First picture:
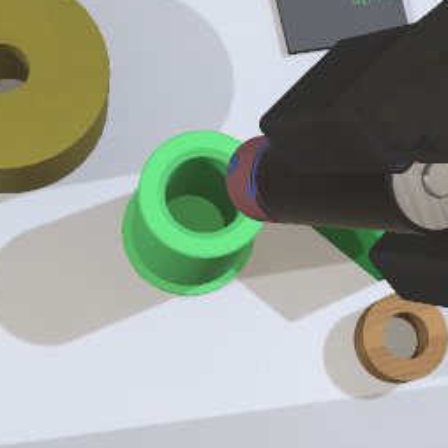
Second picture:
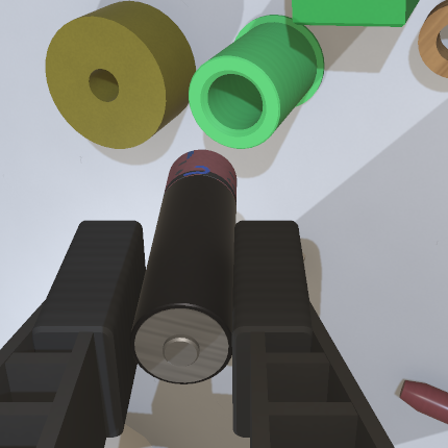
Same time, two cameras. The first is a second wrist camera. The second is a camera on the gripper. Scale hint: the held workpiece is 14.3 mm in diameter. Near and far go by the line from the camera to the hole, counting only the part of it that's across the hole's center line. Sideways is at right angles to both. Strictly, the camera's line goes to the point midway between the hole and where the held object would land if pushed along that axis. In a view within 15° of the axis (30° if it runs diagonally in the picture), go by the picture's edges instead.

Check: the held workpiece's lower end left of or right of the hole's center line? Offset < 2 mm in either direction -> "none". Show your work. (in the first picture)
Tip at (265, 178), hole at (205, 192)
Gap along the axis ≈ 38.9 mm
Pushed straight in, it lands at (235, 227)
Its miss has a component of 31.0 px right
Scale that way ≈ 5.07 px/mm
Offset = 31.0 / 5.07 = 6.1 mm
So: Right
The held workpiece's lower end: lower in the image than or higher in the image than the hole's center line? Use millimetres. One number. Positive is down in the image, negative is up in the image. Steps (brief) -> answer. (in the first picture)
Tip at (265, 178), hole at (205, 192)
Gap along the axis ≈ 38.9 mm
Pushed straight in, it lands at (235, 227)
Its miss has a component of 32.8 px down in the image
Scale that way ≈ 4.9 px/mm
Offset = 32.8 / 4.9 = 6.7 mm
So: 6.7
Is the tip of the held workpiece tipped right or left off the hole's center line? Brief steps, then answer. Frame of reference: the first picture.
Tip at (265, 178)
50 mm back along its center line: (436, 178)
If it were straight, that would be at (329, 75)
The difference has a component of 114.9 px right
At about 7.92 px/mm, that's 114.9 / 7.92 = 14.5 mm
Its rear end leans asin(14.5 / 50) = 17° that way, so its tip points left
So: Left
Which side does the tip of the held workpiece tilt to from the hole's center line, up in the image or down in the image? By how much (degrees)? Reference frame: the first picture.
Up, 13 degrees
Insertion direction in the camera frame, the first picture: [-0.25, 0.25, 0.94]
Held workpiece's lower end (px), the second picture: (202, 179)
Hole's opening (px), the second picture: (232, 104)
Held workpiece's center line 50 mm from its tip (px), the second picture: (181, 347)
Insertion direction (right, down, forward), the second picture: [0.36, -0.41, 0.84]
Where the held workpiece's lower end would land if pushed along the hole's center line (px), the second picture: (264, 112)
